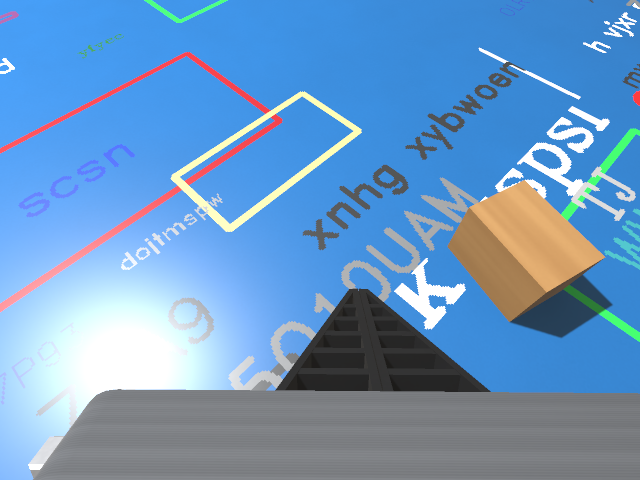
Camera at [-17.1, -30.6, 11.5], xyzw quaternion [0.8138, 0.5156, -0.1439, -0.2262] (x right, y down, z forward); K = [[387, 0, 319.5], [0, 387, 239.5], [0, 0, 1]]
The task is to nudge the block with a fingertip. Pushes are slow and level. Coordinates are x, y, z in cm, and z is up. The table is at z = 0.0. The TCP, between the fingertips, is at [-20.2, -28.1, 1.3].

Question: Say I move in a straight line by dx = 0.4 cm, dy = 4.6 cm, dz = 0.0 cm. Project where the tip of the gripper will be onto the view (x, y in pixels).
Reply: [502, 256]

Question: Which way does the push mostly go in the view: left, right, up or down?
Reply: right

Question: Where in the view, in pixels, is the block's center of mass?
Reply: [516, 251]

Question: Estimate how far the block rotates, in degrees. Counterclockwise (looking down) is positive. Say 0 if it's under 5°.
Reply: 0

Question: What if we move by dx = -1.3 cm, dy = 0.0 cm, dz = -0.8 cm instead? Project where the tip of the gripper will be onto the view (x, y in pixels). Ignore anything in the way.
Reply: [335, 280]

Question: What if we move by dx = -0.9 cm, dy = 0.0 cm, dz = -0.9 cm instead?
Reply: [342, 294]

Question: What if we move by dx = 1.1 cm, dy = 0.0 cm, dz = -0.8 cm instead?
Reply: [374, 353]
